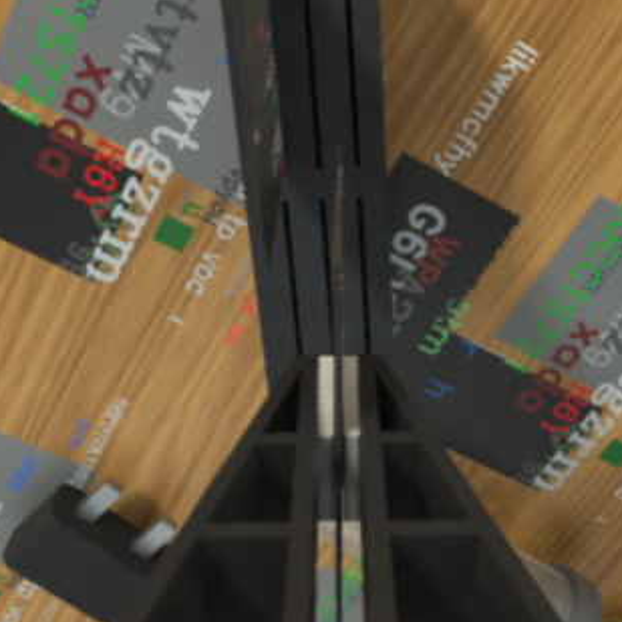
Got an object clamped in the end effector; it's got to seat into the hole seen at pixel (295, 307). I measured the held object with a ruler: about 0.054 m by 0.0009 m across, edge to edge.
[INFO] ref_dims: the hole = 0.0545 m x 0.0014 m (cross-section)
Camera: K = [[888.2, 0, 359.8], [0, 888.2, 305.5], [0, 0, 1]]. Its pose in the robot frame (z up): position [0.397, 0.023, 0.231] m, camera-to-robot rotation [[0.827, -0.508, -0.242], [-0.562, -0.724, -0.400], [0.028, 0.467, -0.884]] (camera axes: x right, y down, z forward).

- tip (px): (340, 265)
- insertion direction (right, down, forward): [-0.03, -0.47, 0.88]
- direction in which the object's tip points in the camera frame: [-0.02, -0.34, 0.94]
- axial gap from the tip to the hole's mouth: 12.7 mm
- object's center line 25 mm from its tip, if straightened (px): (341, 319)
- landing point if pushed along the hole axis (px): (339, 241)
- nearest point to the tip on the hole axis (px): (293, 332)
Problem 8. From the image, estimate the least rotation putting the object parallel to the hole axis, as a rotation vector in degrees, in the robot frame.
[7, -4, 0]
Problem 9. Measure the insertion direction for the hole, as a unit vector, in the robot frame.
[0.00, 0.00, -1.00]
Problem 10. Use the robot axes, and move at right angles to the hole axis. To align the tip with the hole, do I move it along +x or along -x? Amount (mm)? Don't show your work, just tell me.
-x, 18.6 mm
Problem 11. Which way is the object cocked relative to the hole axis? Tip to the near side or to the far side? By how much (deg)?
far side, 8°
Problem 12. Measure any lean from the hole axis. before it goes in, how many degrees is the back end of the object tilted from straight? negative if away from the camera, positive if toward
+8°
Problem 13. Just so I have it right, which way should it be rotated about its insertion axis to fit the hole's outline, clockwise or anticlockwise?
Anticlockwise
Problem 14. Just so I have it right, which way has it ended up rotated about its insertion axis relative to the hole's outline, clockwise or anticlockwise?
Clockwise
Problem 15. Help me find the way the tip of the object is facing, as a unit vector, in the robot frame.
[-0.07, -0.12, -0.99]
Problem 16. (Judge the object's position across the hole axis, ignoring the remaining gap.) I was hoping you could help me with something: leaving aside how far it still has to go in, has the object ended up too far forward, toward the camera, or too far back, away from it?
forward
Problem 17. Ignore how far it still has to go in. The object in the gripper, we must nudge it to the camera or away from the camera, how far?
Away from the camera, 17.6 mm.
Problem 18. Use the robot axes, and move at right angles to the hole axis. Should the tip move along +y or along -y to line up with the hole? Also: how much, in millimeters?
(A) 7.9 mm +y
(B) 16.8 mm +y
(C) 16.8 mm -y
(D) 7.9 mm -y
D
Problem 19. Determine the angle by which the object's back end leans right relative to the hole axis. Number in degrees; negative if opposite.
-1
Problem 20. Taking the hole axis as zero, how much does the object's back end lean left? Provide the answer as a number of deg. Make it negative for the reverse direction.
+1
